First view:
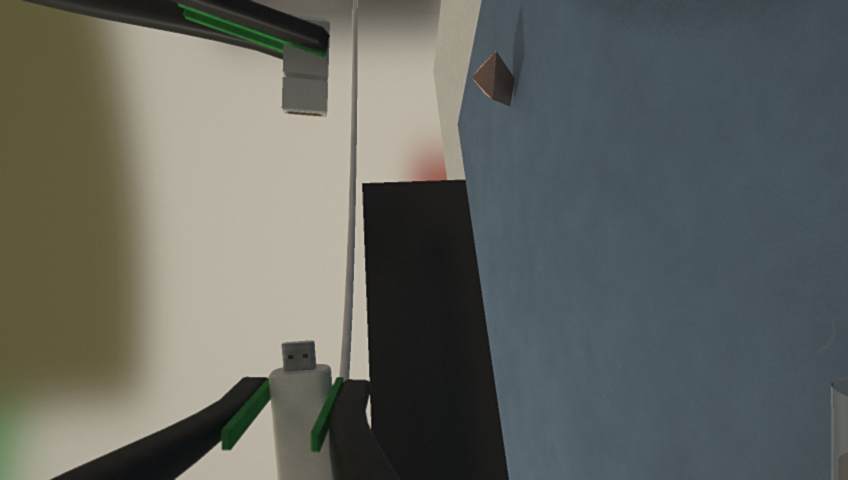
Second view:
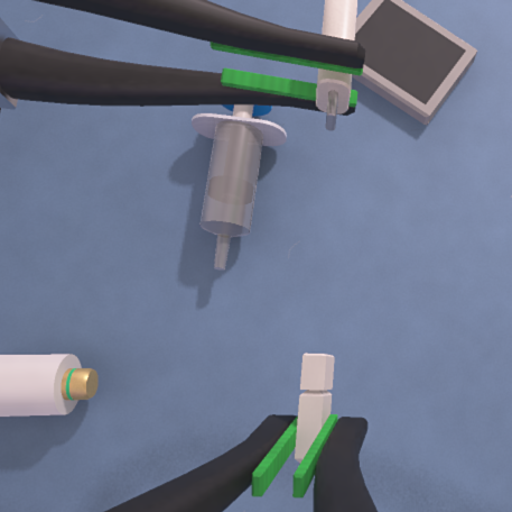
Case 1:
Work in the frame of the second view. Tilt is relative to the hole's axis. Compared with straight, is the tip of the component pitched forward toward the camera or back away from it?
The tip is pitched forward toward the camera.
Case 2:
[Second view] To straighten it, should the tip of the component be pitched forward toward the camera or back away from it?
The tip should be pitched back away from the camera.
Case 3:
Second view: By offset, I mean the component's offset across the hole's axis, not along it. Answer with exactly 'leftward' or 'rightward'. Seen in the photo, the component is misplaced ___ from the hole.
leftward
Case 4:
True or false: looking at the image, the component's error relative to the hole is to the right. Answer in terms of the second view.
False
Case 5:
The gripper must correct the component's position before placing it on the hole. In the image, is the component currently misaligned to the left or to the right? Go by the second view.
To the left
